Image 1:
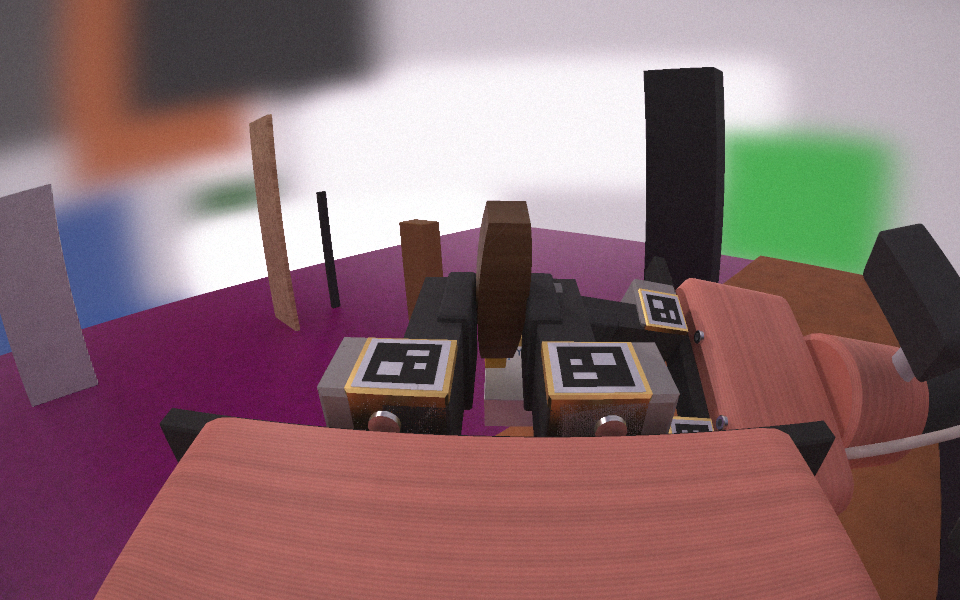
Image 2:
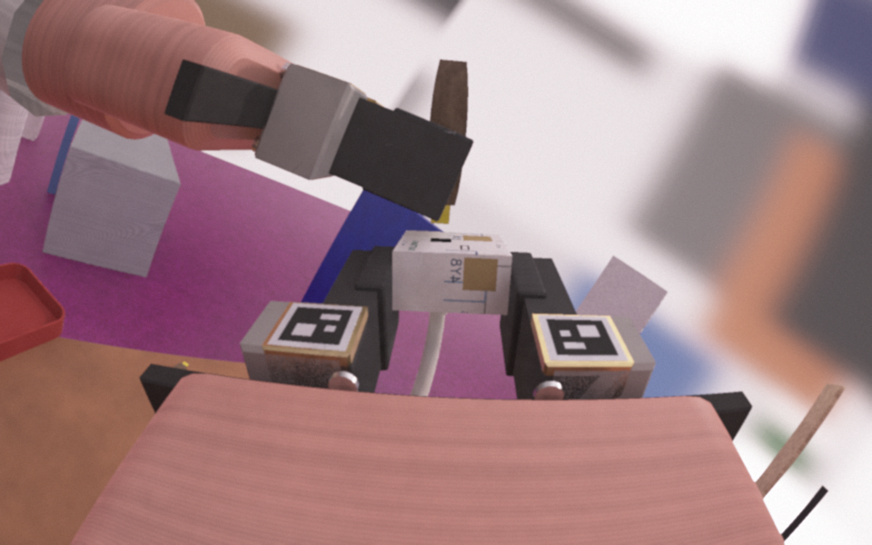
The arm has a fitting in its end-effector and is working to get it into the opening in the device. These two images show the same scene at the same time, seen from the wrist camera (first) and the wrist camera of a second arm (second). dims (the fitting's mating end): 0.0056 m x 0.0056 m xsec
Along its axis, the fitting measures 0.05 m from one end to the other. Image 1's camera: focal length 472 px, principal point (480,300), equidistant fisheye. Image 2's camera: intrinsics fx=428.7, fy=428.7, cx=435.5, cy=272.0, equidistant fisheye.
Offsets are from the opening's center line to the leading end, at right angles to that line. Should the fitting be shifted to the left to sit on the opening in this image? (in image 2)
No

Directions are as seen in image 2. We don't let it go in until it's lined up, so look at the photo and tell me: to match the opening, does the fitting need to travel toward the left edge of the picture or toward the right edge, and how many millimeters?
Toward the right edge, 0.6 mm

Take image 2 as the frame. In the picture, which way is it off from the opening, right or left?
left

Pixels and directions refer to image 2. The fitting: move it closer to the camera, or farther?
Closer

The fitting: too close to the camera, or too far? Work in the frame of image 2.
Too far

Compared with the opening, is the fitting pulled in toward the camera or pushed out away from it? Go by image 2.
Pushed out

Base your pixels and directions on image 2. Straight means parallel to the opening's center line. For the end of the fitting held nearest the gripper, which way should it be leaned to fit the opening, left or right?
left

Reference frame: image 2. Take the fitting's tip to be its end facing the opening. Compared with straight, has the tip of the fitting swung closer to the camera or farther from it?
farther
